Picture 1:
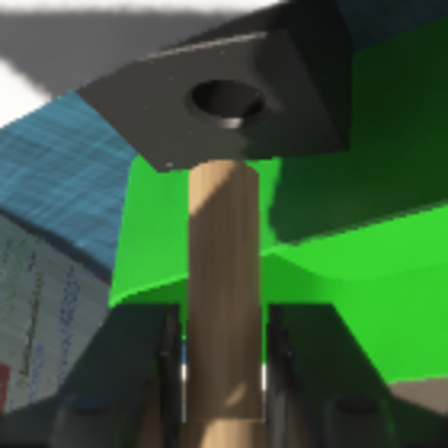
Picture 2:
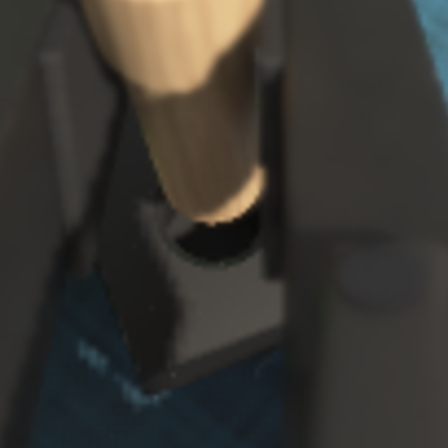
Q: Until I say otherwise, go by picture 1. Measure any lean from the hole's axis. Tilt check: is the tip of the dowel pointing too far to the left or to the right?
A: left
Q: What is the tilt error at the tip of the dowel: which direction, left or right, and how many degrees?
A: Left, 5°
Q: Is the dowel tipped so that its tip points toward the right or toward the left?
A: Its tip points toward the left.
